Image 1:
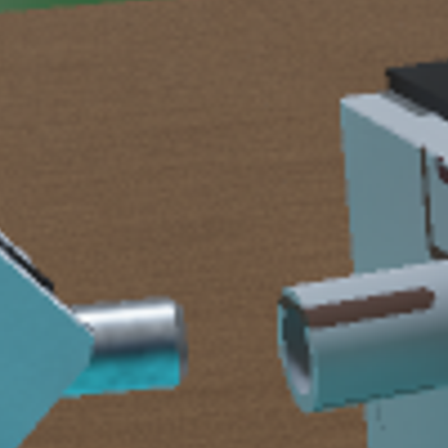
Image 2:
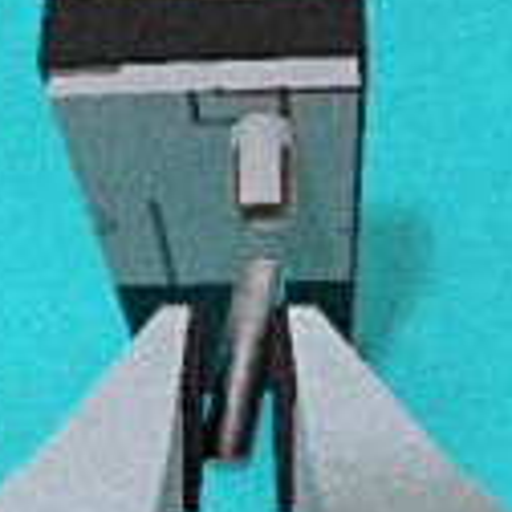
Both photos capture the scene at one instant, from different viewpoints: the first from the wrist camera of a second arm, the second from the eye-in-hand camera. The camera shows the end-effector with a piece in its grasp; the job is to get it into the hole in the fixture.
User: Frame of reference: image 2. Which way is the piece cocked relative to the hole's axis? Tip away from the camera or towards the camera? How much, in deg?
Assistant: 1.3° away
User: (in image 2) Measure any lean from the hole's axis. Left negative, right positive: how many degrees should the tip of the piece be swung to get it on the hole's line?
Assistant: -10.6°
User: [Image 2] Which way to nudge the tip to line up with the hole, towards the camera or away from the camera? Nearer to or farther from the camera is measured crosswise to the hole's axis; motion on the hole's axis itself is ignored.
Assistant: Away
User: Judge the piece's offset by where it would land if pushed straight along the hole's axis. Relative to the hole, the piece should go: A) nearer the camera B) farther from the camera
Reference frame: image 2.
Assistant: B
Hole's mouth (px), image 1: (297, 350)
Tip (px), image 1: (184, 340)
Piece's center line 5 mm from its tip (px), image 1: (115, 346)
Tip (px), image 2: (264, 264)
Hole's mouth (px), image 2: (263, 217)
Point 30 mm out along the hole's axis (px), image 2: (265, 420)
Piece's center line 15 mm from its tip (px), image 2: (243, 364)
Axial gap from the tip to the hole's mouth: 8.5 mm
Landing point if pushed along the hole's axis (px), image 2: (263, 209)
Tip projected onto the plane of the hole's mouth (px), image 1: (294, 320)
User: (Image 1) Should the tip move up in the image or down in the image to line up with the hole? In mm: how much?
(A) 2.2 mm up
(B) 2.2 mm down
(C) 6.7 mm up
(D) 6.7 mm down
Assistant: B
